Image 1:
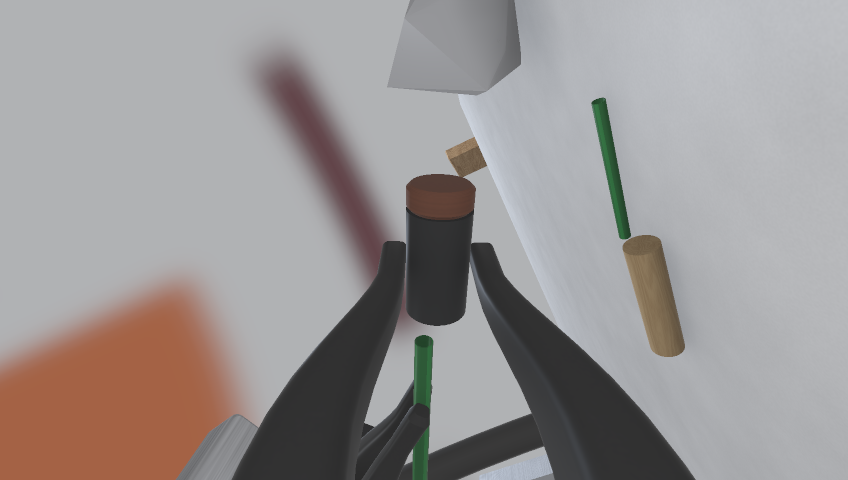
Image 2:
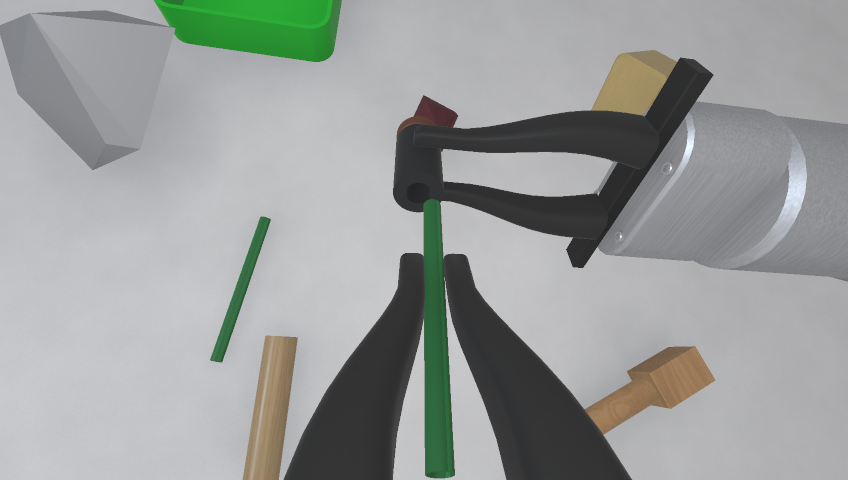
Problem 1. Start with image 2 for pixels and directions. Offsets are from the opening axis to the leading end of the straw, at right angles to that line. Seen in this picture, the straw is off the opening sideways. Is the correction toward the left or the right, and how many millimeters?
Toward the left, 4.4 mm

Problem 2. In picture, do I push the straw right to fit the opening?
No

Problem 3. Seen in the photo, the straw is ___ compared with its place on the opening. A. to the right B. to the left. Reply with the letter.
A

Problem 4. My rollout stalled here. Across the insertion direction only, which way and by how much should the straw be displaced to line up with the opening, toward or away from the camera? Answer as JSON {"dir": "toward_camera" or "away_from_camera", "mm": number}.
{"dir": "away_from_camera", "mm": 2.7}

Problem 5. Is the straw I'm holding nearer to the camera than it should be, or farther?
It's nearer than it should be.

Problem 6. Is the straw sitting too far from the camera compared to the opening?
No
